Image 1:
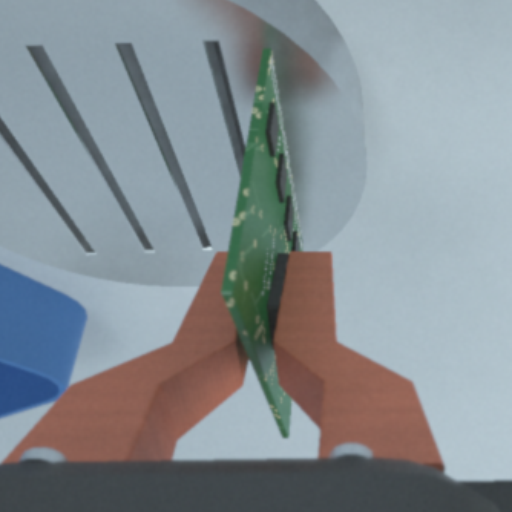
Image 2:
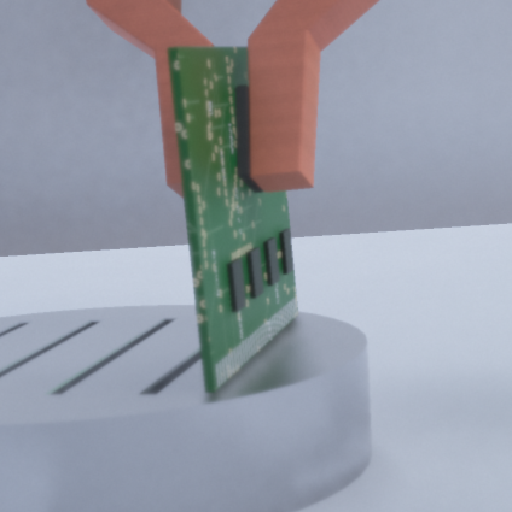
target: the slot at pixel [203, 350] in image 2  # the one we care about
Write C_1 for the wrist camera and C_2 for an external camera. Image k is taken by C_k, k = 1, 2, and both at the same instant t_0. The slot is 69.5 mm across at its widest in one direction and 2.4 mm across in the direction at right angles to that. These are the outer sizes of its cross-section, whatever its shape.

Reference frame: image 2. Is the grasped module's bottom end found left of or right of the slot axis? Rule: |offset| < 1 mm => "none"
right
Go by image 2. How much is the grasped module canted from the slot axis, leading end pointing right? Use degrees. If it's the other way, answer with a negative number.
+3
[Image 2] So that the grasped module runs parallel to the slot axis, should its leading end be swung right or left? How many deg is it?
3° left
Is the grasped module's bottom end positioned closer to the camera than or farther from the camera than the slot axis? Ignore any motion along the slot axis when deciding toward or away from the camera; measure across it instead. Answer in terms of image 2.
closer
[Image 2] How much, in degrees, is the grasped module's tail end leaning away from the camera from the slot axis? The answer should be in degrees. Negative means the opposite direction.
+1
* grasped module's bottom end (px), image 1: (287, 167)
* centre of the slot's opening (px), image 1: (243, 165)
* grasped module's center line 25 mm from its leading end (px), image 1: (277, 254)
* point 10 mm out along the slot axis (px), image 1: (239, 198)
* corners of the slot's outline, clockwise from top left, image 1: (205, 45), (218, 44), (268, 245), (260, 245)
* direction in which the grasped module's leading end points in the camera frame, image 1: [-0.02, -0.79, 0.61]
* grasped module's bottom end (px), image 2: (257, 349)
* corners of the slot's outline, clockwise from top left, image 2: (142, 392), (240, 317), (251, 317), (156, 392)
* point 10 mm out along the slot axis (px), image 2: (200, 296)
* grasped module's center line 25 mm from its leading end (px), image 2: (243, 210)
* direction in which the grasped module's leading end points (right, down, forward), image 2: [0.12, 0.97, 0.20]
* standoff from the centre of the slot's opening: 0 mm
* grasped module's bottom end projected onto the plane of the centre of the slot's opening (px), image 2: (257, 350)
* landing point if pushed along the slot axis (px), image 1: (287, 166)
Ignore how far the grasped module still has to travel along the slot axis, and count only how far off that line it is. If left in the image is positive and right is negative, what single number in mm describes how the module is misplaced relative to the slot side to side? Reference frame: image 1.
-10 mm
